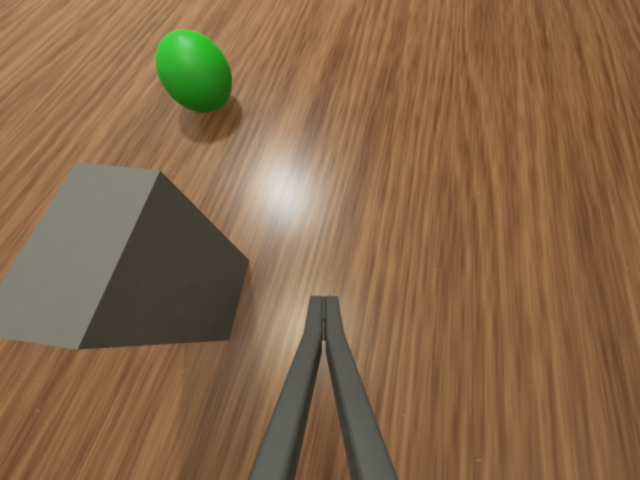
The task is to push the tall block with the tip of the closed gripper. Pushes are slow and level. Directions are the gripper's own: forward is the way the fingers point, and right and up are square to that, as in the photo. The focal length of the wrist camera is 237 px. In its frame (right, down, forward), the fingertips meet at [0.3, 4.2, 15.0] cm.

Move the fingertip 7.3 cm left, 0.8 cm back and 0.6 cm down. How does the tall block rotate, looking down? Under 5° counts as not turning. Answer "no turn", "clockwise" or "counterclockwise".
clockwise

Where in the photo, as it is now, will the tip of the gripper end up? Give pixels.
[206, 322]

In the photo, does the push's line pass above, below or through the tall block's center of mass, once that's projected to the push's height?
Below it
